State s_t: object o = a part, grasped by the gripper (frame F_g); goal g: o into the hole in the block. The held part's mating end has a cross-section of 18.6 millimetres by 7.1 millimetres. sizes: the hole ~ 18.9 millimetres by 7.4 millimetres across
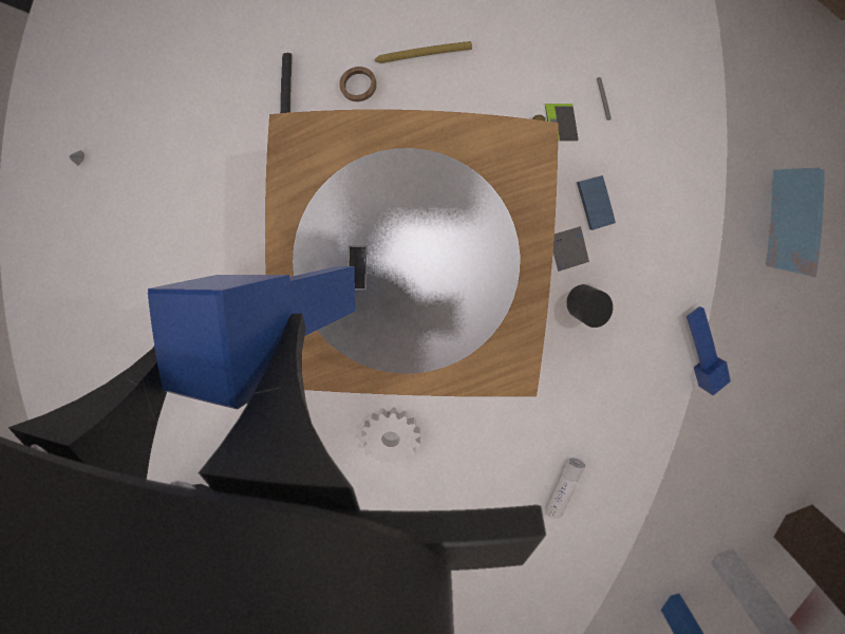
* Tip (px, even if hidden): (347,288)
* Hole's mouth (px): (357,268)
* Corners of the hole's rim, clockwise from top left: (349,247), (365,247), (364,288), (348,288)
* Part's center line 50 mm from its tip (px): (279,312)
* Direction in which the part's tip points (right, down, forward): [0.25, -0.21, 0.95]
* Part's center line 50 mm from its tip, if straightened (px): (318,317)
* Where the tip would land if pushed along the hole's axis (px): (354,282)
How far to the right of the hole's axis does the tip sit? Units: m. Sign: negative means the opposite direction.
-0.001
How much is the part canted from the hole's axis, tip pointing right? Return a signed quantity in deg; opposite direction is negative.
+14.9
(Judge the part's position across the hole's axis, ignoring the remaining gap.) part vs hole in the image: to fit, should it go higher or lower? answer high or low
high
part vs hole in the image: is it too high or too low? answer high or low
low
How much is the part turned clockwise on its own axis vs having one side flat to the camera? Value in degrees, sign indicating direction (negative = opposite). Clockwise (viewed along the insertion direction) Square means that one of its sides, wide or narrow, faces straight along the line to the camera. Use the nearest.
+18.5
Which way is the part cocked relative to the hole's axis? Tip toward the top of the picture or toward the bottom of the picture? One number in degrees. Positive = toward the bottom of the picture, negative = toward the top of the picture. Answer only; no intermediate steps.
+1.2
